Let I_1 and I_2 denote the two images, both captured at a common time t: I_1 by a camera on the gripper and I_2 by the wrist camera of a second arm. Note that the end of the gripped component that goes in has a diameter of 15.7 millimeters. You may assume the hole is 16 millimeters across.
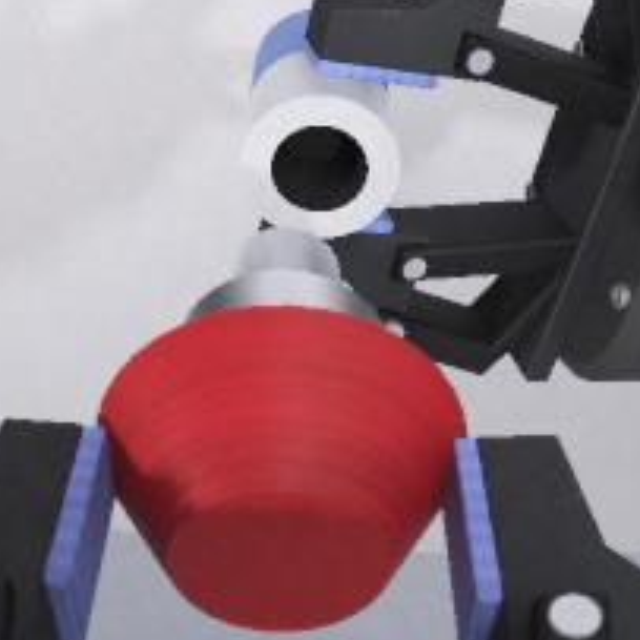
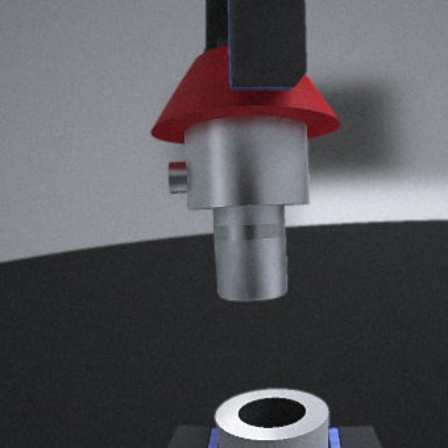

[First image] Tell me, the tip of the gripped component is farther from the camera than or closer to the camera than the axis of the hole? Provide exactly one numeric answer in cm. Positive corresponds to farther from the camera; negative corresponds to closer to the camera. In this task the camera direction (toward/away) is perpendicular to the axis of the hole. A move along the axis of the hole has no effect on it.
0.2

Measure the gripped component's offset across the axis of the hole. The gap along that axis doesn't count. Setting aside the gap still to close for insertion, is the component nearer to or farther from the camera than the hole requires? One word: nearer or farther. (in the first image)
farther

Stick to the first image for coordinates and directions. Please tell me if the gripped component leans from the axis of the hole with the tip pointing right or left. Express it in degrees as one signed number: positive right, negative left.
-1

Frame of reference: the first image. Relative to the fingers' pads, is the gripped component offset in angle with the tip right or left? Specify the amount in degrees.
Left, 1 deg
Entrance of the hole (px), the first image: (319, 169)
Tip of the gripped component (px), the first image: (284, 272)
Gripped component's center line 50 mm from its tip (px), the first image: (279, 544)
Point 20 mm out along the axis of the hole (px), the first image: (319, 233)
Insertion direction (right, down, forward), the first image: [0.01, -0.48, 0.88]
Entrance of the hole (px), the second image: (271, 411)
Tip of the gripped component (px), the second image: (252, 293)
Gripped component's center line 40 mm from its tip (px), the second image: (245, 116)
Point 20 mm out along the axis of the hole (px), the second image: (267, 329)
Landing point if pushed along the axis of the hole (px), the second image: (259, 404)
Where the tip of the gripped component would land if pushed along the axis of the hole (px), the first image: (289, 180)
